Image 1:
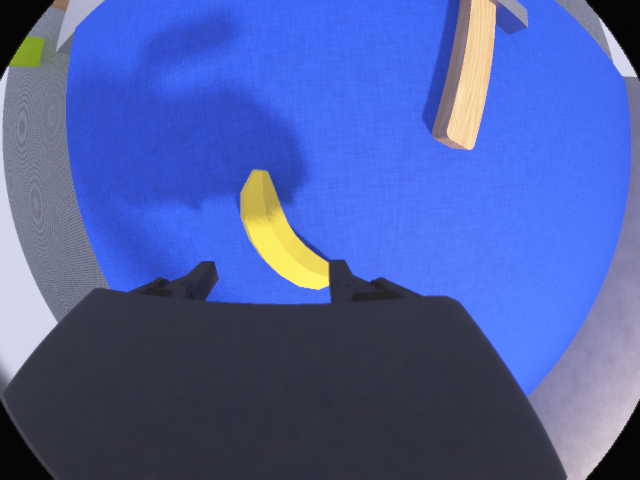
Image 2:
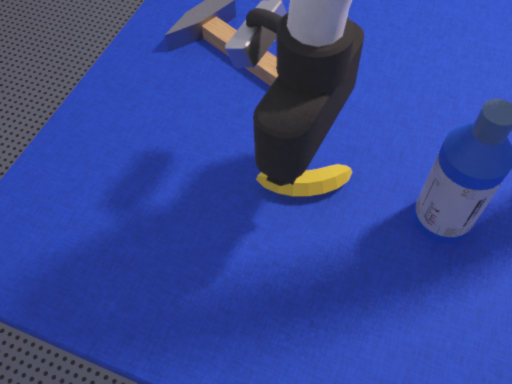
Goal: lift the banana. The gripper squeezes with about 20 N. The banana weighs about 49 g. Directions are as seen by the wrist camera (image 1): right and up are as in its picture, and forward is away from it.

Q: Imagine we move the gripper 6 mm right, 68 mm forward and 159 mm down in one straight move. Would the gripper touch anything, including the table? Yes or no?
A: Yes

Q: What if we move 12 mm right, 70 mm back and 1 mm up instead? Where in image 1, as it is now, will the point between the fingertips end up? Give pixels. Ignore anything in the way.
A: (253, 311)

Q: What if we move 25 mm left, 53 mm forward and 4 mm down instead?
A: (254, 265)

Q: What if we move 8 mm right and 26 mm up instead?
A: (284, 221)
